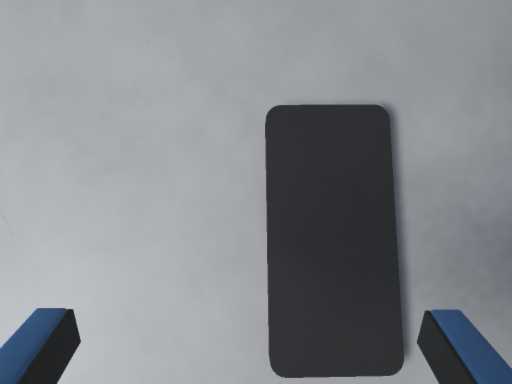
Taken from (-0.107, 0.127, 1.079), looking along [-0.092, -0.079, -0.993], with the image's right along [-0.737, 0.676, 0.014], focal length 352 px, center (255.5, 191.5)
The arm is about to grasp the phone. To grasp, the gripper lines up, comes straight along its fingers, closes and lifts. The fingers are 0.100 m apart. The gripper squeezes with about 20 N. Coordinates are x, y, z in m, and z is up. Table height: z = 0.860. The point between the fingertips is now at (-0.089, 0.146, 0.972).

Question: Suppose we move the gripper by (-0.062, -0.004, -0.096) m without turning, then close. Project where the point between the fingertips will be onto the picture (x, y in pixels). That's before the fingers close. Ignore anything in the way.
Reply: (323, 202)

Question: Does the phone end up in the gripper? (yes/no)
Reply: no

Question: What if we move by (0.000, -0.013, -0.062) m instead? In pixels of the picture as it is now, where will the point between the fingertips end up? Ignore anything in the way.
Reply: (231, 270)

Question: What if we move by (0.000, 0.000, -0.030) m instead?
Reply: (250, 305)
